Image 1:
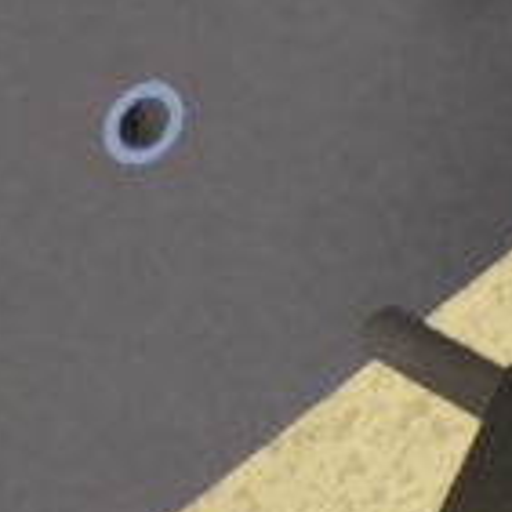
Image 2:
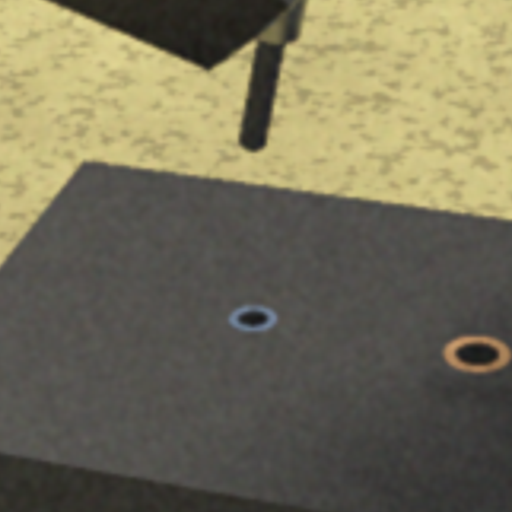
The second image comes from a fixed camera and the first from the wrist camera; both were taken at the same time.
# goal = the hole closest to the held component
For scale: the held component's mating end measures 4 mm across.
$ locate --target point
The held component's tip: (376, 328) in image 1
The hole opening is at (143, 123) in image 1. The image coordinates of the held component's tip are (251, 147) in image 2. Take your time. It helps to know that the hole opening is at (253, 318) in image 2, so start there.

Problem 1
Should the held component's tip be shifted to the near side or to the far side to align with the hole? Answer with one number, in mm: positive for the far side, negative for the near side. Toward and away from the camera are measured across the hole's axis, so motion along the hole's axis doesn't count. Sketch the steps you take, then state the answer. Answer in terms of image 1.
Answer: Image 1: tip at (376, 328), hole at (143, 123)
Image 2: tip at (251, 147), hole at (253, 318)
Let g be the gap along the axis, d the offset away from image 1's camera, and s the offset downward in image 1
s ≈ -0.1 mm
In image 1 it looks 19.6 mm out along the axis: 0.71 g + 0.71 d = 19.6
In image 2 it looks 23.7 mm out along the axis: 0.85 g - 0.53 d + 0.01 s = 23.7
Solving: g = 27.8 mm, d = -0.2 mm
Answer: 0.2

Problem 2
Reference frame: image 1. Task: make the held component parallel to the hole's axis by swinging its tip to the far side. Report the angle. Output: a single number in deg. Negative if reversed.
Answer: 1
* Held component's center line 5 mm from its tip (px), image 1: (431, 359)
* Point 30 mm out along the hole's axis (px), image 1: (396, 347)
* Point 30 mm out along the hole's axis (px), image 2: (250, 133)
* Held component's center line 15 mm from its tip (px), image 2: (269, 50)
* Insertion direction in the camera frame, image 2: [0.05, 0.82, 0.57]
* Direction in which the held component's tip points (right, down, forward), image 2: [-0.12, 0.80, 0.59]
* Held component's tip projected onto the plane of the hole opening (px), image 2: (253, 318)
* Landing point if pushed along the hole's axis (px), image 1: (144, 122)
